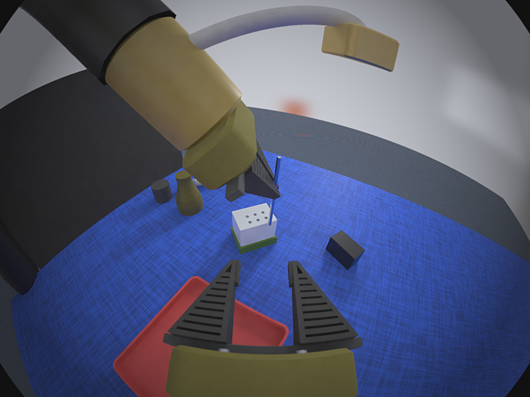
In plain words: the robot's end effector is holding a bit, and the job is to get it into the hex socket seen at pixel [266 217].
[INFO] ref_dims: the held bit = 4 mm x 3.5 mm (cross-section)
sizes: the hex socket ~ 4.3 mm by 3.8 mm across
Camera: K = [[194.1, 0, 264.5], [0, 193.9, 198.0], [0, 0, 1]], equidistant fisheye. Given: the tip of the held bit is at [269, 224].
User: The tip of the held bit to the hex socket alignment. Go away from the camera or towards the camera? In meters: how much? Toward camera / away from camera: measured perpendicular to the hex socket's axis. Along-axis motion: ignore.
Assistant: 0.0098 m away

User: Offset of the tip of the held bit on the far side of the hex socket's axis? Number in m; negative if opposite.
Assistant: -0.0098

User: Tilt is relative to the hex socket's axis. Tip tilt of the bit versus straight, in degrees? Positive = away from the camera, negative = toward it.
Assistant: -2°

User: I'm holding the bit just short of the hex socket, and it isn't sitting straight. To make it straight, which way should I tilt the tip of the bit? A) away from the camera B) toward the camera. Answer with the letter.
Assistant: A

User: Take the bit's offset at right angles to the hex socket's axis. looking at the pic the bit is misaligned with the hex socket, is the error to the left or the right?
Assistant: to the right

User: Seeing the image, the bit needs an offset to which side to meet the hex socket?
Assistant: The left
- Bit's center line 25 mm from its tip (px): [271, 207]
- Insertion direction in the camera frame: [-0.07, 0.75, 0.66]
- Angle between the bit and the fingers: 40°
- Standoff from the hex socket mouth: 0.0002 m
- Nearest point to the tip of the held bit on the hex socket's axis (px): [266, 217]
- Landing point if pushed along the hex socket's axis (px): [269, 224]
